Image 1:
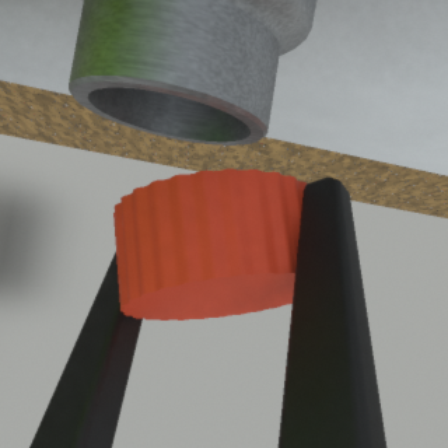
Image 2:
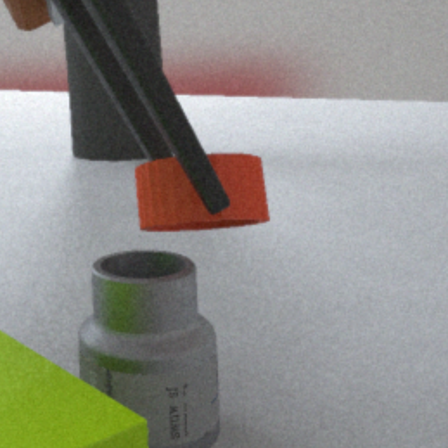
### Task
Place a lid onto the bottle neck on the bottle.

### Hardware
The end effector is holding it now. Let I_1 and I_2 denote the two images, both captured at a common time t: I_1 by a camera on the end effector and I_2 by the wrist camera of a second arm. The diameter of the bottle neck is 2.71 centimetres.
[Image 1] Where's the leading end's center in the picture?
[219, 208]

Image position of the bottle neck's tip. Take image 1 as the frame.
[172, 118]

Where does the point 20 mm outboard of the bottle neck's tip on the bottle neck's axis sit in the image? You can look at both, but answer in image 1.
[149, 255]

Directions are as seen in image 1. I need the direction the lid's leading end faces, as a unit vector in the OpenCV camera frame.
[-0.17, -0.96, 0.23]

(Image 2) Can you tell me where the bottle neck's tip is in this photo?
[142, 264]

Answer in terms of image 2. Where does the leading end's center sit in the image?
[204, 225]

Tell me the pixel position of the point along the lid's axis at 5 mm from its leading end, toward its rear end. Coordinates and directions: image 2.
[201, 205]

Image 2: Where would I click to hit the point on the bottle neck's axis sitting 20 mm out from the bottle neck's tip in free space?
[139, 188]

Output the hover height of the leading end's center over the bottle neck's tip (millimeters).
10.1 mm

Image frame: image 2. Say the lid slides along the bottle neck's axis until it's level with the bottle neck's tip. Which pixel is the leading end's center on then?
[205, 264]

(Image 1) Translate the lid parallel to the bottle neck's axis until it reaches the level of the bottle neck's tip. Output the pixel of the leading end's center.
[228, 150]

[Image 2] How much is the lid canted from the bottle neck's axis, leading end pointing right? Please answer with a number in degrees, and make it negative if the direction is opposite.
3

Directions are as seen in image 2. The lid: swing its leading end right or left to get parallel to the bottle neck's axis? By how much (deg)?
Left, 3°

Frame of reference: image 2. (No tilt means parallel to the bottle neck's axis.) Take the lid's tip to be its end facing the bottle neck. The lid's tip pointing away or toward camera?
toward

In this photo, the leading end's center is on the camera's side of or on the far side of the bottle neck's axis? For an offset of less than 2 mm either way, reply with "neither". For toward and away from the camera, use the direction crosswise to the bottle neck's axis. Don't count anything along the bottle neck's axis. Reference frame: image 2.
neither

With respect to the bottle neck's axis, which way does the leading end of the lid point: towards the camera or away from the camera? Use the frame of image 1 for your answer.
Away

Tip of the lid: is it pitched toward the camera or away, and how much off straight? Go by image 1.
Away, 14°

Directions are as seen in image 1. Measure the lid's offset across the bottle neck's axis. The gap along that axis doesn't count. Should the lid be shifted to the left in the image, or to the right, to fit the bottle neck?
It should be shifted to the left.

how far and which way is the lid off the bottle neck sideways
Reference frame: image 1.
8.9 mm right
